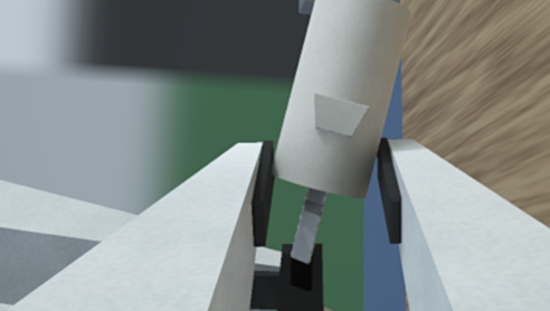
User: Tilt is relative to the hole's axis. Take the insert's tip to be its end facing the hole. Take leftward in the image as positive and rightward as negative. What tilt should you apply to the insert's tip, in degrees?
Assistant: -16°
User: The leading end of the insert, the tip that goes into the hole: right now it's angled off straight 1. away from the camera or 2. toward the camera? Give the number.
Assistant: 2
